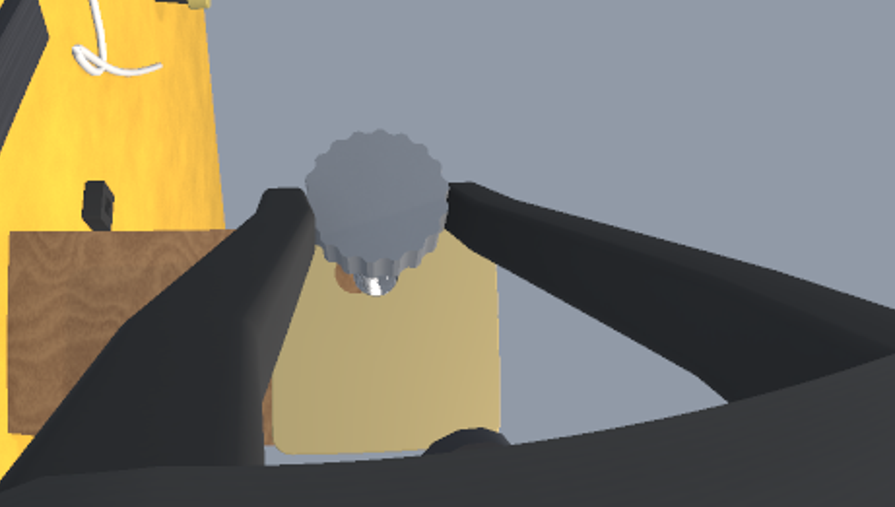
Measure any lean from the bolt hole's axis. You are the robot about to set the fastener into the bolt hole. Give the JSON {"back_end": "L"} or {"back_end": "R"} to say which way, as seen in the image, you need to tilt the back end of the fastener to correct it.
{"back_end": "R"}
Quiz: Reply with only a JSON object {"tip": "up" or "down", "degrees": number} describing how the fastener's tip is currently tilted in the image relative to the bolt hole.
{"tip": "down", "degrees": 16.4}
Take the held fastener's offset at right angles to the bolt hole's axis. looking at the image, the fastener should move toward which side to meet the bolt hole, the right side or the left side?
the left side
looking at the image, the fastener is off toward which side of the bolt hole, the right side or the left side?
the right side
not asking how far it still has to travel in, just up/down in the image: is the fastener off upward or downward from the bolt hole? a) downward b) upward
a
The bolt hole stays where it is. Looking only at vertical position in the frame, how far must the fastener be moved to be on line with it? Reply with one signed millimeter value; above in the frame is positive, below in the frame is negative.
+2.6 mm
